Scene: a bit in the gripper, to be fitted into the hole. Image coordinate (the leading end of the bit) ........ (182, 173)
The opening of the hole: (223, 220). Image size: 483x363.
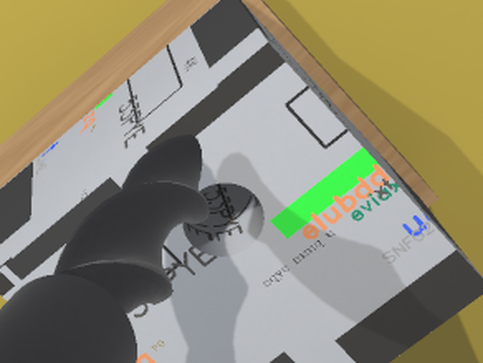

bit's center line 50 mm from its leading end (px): (103, 289)
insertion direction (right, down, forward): [0.00, -0.28, 0.96]
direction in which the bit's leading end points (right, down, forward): [0.28, -0.06, 0.96]
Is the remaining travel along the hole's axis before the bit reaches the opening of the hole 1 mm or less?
no
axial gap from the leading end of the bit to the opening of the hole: 9.2 mm
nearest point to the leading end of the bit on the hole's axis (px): (233, 250)
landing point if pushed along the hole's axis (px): (174, 147)
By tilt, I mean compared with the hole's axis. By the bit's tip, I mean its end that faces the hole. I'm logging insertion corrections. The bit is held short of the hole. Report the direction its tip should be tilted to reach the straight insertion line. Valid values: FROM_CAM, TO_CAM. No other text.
TO_CAM
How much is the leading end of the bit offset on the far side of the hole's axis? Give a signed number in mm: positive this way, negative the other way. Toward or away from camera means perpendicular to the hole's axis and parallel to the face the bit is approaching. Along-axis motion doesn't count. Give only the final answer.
-14.6
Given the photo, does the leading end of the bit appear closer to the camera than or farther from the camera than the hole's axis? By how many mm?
closer, 14.6 mm
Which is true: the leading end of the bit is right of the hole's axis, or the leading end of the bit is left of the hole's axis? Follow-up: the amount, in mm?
left, 3.7 mm
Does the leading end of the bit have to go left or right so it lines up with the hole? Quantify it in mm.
right, 3.7 mm
